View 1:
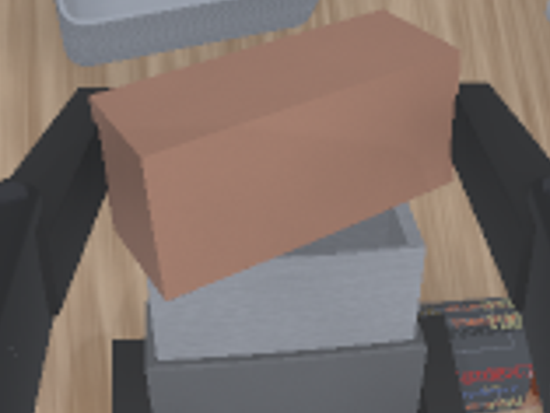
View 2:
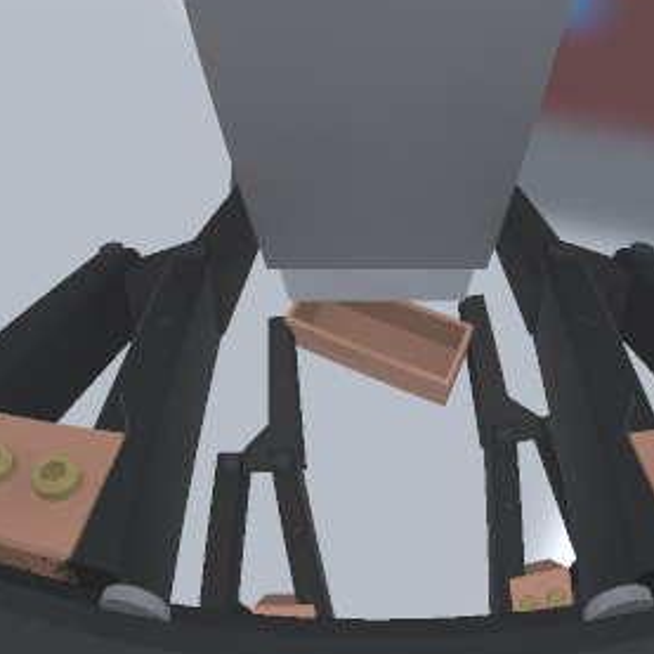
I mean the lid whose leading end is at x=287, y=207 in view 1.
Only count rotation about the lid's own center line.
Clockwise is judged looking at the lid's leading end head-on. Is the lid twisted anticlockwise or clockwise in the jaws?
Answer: Clockwise
